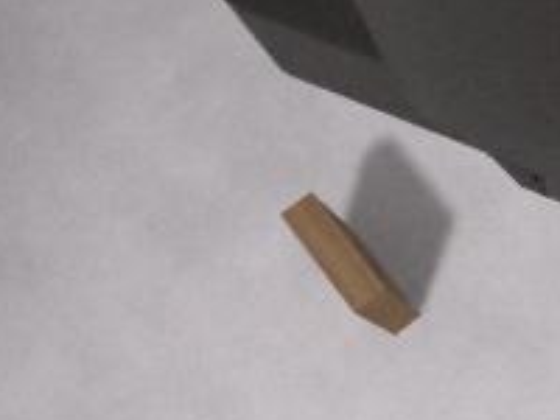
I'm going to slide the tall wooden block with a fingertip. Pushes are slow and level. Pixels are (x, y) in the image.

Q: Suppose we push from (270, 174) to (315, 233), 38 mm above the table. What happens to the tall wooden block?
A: It slides along with almost no turn.
